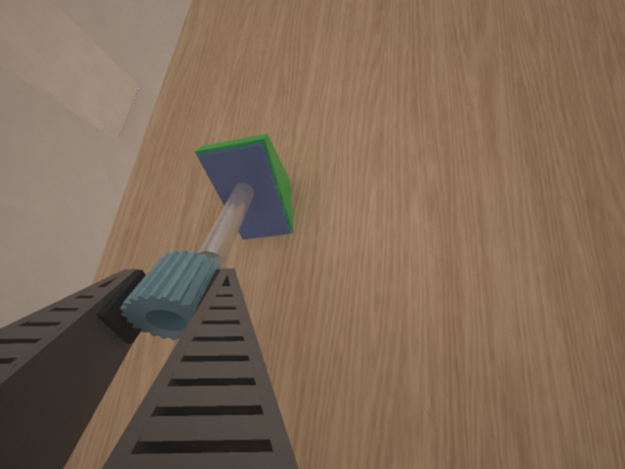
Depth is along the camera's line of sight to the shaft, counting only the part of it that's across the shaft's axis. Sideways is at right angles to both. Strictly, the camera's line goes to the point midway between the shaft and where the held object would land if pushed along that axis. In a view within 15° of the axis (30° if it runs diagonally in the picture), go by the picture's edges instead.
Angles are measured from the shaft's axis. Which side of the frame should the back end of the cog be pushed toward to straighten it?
Right
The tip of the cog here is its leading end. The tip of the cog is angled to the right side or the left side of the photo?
It is angled to the right side.
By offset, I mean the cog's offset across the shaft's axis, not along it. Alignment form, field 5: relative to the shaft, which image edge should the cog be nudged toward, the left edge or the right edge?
Right edge
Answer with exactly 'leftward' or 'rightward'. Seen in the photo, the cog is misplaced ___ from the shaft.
leftward
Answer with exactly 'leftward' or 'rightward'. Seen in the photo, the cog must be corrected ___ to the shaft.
rightward
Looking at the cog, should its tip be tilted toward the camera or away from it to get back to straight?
toward
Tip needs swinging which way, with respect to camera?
Toward the camera.
